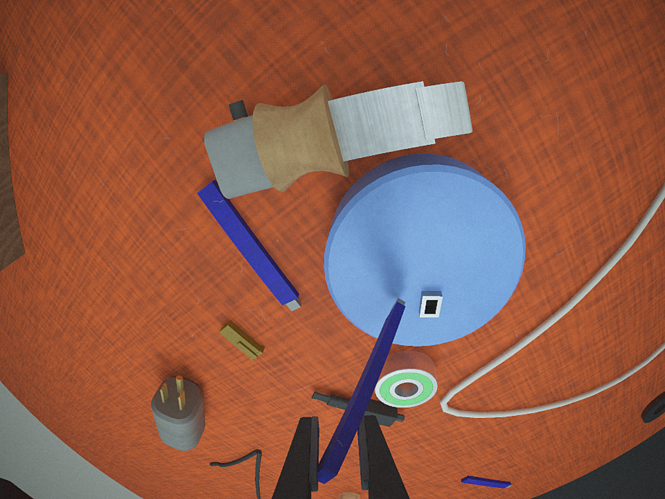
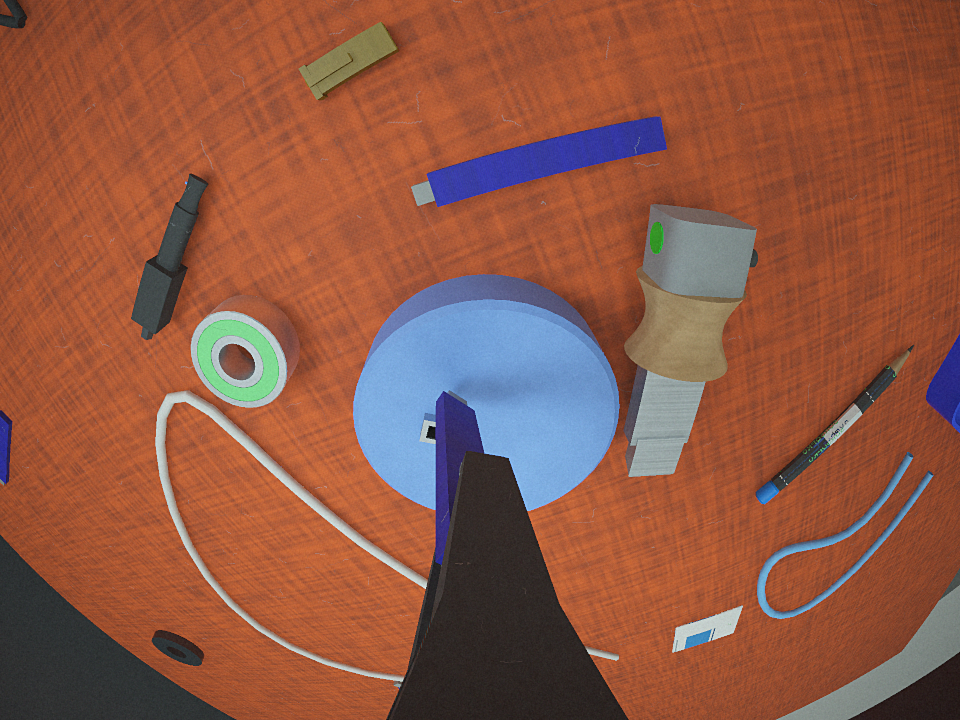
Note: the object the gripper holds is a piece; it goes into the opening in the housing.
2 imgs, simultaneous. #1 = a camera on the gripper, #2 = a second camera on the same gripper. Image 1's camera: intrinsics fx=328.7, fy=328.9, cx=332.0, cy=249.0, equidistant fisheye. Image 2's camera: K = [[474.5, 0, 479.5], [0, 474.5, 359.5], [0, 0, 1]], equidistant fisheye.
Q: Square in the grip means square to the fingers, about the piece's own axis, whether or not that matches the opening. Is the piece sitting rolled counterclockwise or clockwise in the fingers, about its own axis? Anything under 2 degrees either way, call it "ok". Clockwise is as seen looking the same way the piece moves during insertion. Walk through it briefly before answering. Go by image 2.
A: Across its tip, its midline runs from [445, 394] to [463, 405]
Square in the fingers, that would run from [444, 397] to [464, 402]
So it's rolled about 21° clockwise
Answer: Clockwise
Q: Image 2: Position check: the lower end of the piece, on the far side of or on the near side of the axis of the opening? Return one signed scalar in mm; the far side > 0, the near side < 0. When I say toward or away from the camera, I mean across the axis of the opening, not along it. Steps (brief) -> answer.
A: Image 2: tip at [454, 400], opening at [439, 434]
Image 1: tip at [398, 304], opening at [431, 307]
Let g be the gap along the axis, d the offset away from image 2's camera, and s the offset to the right in image 2
s ≈ 3.6 mm
In image 2 it looks -9.3 mm out along the axis: 0.61 g + 0.79 d - 0.02 s = -9.3
In image 1 it looks -11.7 mm across the axis (right is positive): 0.99 d + 0.15 s = -11.7
Solving: g = 0.9 mm, d = -12.4 mm
Answer: -12.4
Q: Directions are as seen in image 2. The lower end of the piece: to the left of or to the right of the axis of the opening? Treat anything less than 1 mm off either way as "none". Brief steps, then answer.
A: Tip at [454, 400], opening at [439, 434]
Gap along the axis ≈ 0.8 mm
Pushed straight in, it lands at [454, 398]
Its miss has a component of 13.3 px right
Scale that way ≈ 3.65 px/mm
Offset = 13.3 / 3.65 = 3.6 mm
Answer: Right
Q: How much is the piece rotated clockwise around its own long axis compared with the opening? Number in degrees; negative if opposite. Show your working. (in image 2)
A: Across its tip, its midline runs from [445, 394] to [463, 405]
Matched to the opening, that would run from [444, 397] to [464, 402]
So it's rolled about 21° clockwise
Answer: 21
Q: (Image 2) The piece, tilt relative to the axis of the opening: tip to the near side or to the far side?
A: Far side
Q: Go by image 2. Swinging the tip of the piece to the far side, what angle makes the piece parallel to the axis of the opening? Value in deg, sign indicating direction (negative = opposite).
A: -16
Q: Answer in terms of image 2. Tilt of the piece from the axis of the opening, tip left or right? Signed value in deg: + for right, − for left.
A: -2
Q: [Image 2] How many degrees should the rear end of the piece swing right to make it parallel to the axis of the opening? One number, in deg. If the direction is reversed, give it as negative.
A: -2
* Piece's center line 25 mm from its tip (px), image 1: [380, 349]
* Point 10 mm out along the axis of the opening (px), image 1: [434, 323]
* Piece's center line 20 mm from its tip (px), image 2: [457, 427]
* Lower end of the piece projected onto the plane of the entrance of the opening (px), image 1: [398, 303]
